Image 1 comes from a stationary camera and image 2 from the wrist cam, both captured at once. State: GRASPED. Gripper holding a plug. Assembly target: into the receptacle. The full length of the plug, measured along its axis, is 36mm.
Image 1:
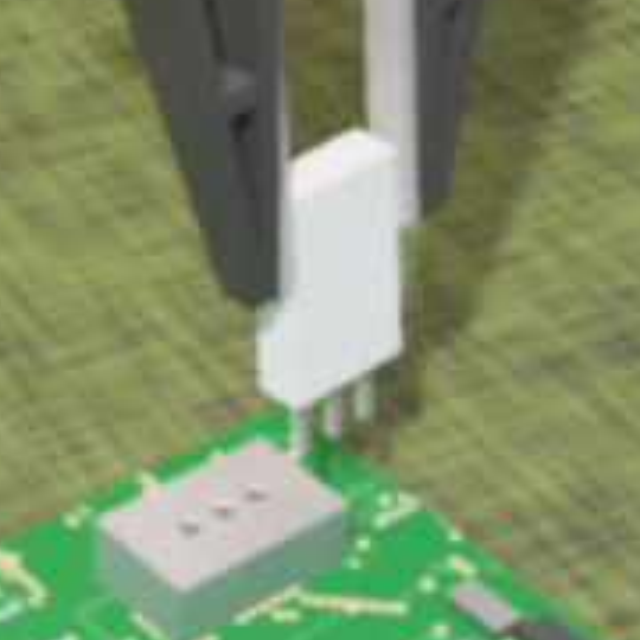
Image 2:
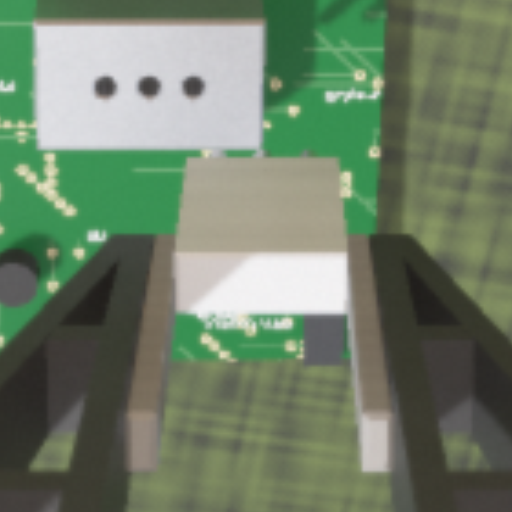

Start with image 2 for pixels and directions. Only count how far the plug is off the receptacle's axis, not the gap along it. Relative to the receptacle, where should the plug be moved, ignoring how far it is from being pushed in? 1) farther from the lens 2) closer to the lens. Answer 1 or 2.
2
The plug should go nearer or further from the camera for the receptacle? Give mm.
Nearer, 5.5 mm.
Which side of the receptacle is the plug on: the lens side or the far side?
the far side
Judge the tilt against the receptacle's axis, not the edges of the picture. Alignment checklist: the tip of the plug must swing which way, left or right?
left
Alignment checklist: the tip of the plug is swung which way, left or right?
right
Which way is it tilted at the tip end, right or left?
right
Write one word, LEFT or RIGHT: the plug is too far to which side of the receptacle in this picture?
RIGHT
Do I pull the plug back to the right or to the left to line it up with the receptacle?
left
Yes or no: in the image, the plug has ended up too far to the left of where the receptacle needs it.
No
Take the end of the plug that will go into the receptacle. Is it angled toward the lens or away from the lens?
Away from the lens
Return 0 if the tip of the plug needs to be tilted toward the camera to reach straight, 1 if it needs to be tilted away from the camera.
0
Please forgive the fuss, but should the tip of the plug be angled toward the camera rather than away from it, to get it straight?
Yes
